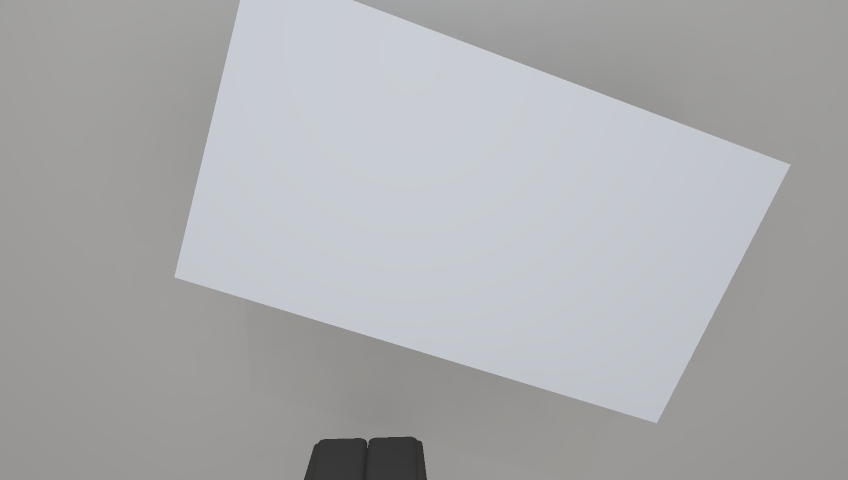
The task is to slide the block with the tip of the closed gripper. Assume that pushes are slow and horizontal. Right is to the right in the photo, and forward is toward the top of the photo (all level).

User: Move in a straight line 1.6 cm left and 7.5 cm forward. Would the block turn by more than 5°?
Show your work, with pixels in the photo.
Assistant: The push goes from [369, 462] to [267, 93].
In the photo, it goes mostly up.
The center of mass is at [467, 202].
The push's line passes left of the center of mass.
Pushing up, left of the center of mass, turns it clockwise.
Answer: Yes
